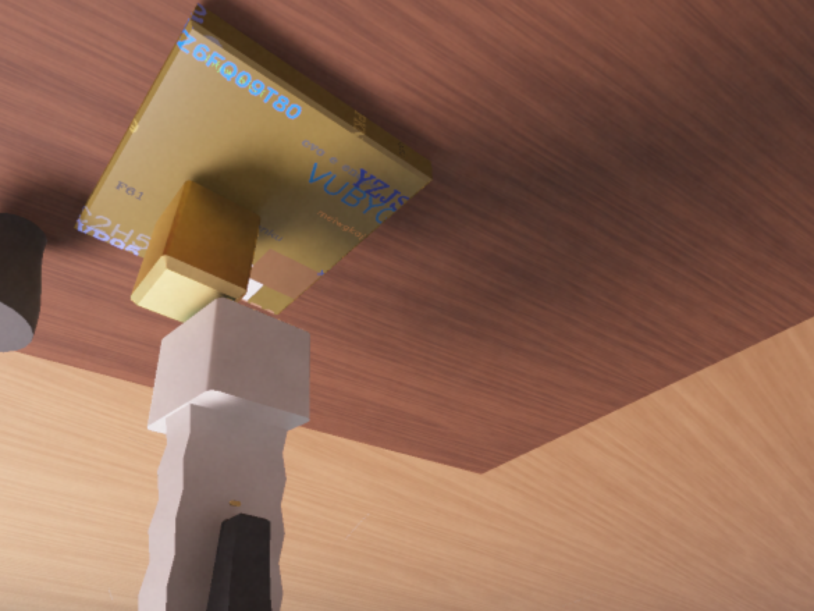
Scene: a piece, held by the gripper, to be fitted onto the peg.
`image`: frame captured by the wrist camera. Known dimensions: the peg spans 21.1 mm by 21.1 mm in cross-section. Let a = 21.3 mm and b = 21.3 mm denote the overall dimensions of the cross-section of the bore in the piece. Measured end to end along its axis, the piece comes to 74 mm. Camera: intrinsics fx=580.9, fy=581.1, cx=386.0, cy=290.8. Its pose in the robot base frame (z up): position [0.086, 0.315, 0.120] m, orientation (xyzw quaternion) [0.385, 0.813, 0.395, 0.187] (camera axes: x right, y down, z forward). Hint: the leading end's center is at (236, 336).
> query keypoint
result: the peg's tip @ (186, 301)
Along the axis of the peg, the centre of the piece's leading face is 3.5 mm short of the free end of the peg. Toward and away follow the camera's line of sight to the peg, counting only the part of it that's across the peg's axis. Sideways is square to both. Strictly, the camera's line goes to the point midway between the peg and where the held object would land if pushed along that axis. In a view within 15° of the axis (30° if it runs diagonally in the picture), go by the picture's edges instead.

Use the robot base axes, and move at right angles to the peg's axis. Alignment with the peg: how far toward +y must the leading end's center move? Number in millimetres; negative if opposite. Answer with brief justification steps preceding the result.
Move to the right ≈ -13.1 mm, along [-0.33, 0.94, 0.00]
Move further from the camera ≈ -5.4 mm, along [0.94, 0.33, 0.00]
y: -13.1 × 0.94 + -5.4 × 0.33 = -14.1 mm
Answer: -14.1
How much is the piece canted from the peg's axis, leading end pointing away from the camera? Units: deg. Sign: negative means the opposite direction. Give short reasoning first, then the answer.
If it were straight, the piece would be seen about 58° from end-on
It's seen about 61° from end-on
Its rear end leans 61 - 58 = 3° further from the camera, so its leading end points nearer to the camera
Answer: -3
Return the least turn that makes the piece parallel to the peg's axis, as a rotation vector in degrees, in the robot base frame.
[6, -1, 0]
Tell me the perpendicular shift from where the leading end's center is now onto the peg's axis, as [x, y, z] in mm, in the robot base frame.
[-0.8, -14.2, 0.0]
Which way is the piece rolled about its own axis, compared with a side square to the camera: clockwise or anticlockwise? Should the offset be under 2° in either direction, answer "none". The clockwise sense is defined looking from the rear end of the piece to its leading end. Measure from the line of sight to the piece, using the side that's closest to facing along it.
clockwise
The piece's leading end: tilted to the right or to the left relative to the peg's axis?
left
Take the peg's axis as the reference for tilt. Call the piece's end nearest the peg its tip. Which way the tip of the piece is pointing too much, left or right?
It points too much to the left.
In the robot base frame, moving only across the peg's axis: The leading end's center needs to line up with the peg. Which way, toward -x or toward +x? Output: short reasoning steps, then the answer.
Move to the right ≈ -13.1 mm, along [-0.33, 0.94, 0.00]
Move further from the camera ≈ -5.4 mm, along [0.94, 0.33, 0.00]
x: -13.1 × -0.33 + -5.4 × 0.94 = -0.8 mm
Answer: -x
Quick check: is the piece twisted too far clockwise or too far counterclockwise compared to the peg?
clockwise
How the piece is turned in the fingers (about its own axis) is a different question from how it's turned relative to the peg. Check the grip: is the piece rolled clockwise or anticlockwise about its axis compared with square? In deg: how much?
7° clockwise
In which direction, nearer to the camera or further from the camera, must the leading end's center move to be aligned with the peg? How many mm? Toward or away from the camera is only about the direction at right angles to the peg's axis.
5.4 mm nearer
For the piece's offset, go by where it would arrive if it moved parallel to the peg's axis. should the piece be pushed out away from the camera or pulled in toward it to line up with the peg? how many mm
pulled in toward the camera, 5.4 mm
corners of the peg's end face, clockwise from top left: (165, 267), (238, 298), (204, 331), (135, 305)
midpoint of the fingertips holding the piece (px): (224, 529)
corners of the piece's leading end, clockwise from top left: (159, 340), (220, 294), (313, 333), (250, 370)
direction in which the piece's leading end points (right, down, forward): [-0.07, -0.83, 0.56]
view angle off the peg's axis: 55°
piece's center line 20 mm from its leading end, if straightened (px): (222, 411)
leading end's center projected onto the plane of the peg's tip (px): (239, 325)
